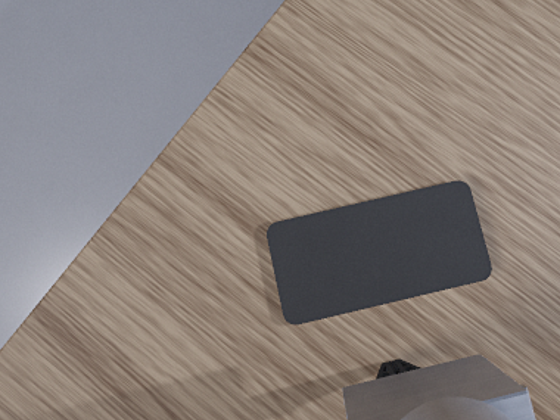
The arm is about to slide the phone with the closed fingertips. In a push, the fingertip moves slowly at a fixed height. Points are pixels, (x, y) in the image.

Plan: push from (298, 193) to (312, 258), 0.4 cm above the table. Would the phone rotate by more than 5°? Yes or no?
Yes
